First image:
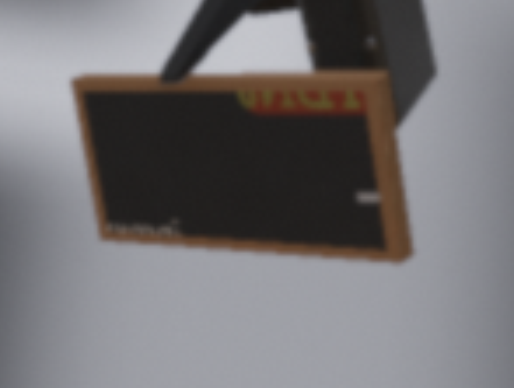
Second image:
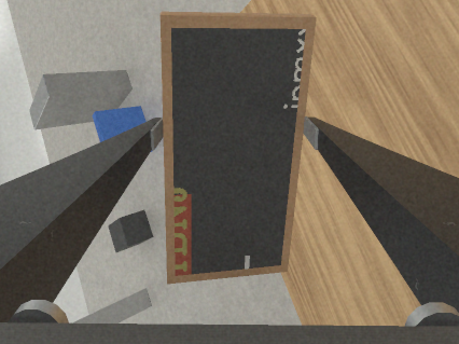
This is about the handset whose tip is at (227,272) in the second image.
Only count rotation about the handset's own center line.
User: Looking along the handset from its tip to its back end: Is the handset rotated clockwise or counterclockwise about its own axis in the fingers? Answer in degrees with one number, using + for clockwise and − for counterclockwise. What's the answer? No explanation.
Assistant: 11
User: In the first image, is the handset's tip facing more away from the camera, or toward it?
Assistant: Toward
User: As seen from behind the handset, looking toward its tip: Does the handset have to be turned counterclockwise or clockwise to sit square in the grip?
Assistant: Clockwise
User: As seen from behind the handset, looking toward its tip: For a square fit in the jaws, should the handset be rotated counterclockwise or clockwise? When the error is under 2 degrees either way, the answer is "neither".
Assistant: Clockwise
